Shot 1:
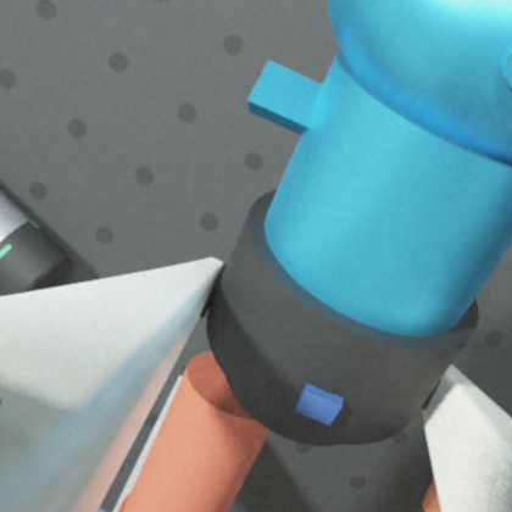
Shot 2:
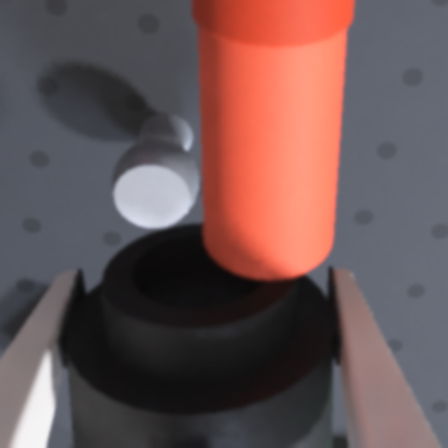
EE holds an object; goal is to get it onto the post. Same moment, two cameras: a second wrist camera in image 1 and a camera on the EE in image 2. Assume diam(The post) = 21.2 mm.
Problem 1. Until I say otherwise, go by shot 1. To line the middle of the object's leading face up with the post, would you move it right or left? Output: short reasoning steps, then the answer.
Leading end at (299, 378), post at (236, 383)
Gap along the axis ≈ 7.1 mm
Pushed straight on, it lands at (285, 406)
Its miss has a component of 54.3 px right
Scale that way ≈ 4.84 px/mm
Offset = 54.3 / 4.84 = 11.2 mm
Answer: left

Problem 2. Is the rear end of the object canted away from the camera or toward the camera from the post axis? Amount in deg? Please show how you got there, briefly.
If it were straight, the object would be seen about 61° from end-on
It's seen about 49° from end-on
Its rear end leans 61 - 49 = 12° toward the camera, so its leading end points away from the camera
Answer: toward, 12°
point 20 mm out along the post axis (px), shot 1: (274, 303)
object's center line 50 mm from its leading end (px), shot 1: (412, 174)
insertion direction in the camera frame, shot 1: [-0.42, 0.86, 0.28]
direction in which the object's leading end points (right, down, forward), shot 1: [-0.39, 0.79, 0.47]
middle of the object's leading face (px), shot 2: (200, 267)
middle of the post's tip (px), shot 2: (268, 232)
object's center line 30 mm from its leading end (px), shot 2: (205, 421)
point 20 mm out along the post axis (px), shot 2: (266, 323)
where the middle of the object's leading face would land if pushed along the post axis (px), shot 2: (199, 234)
